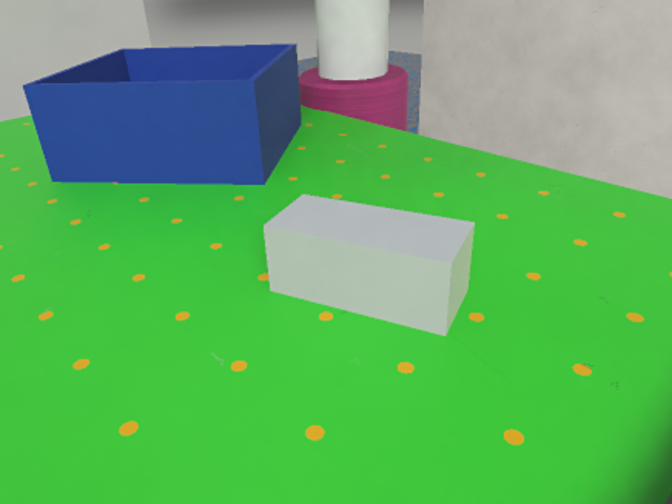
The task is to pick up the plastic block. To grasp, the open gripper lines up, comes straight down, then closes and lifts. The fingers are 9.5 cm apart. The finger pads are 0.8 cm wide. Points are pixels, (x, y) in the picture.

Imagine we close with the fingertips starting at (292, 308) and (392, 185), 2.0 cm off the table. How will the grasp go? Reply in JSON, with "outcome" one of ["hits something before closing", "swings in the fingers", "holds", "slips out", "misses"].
{"outcome": "holds"}
